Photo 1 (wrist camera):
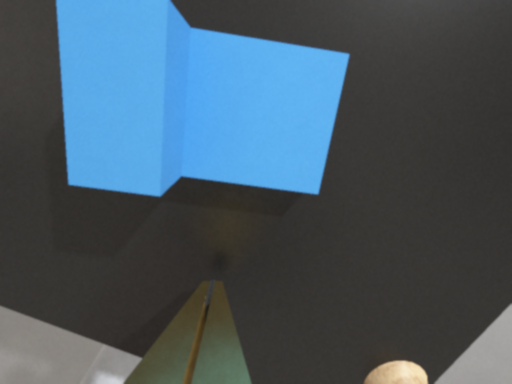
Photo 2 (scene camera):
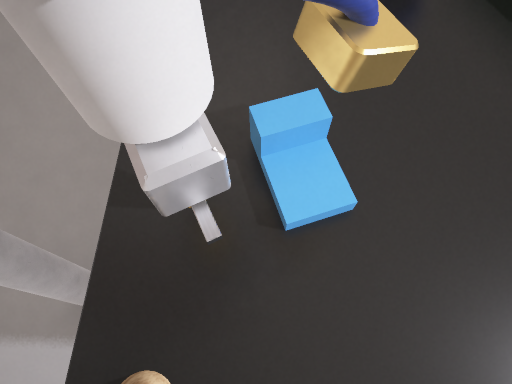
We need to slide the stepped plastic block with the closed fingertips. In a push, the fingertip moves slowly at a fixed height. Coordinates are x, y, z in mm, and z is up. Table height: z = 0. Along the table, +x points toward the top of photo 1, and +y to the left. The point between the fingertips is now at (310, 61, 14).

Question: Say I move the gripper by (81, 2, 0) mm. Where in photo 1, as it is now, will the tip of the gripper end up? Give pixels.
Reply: (200, 136)

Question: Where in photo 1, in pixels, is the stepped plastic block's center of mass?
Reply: (195, 109)

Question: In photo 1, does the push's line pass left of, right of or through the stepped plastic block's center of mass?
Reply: Through it

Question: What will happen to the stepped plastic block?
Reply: It slides along with almost no turn.

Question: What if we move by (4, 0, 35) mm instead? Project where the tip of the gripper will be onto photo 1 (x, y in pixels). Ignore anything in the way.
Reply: (201, 339)

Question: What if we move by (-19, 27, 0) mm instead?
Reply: (165, 321)
